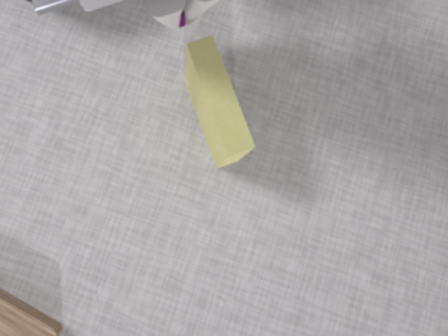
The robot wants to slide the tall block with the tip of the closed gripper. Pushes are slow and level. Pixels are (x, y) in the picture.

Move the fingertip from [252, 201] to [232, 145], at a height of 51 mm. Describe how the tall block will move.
It slides along with almost no turn.
